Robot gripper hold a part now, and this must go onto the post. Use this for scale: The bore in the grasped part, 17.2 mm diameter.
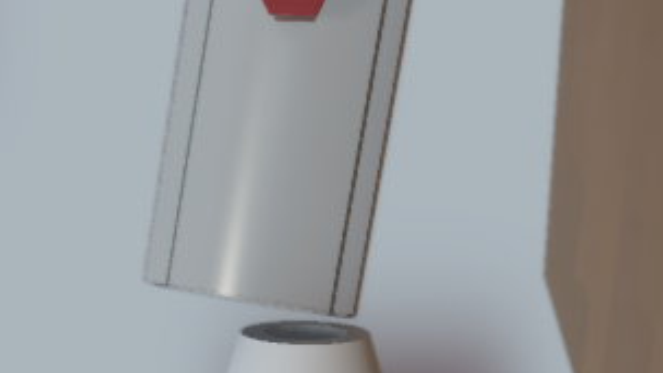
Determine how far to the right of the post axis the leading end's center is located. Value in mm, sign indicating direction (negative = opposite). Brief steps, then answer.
Leading end at [249, 300], post at [305, 332]
Gap along the axis ≈ 2.9 mm
Pushed straight on, it lands at [249, 328]
Its miss has a component of 56.1 px left
Scale that way ≈ 9.87 px/mm
Offset = 56.1 / 9.87 = 5.7 mm
=> -5.7
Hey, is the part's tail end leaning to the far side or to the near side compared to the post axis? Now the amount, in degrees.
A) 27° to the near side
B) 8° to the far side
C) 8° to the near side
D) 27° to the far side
B
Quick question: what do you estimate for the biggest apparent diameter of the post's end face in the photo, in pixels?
129 px
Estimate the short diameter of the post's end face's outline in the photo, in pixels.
24 px
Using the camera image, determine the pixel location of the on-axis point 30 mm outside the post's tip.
[310, 19]
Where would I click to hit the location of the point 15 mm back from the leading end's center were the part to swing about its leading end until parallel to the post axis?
[250, 148]
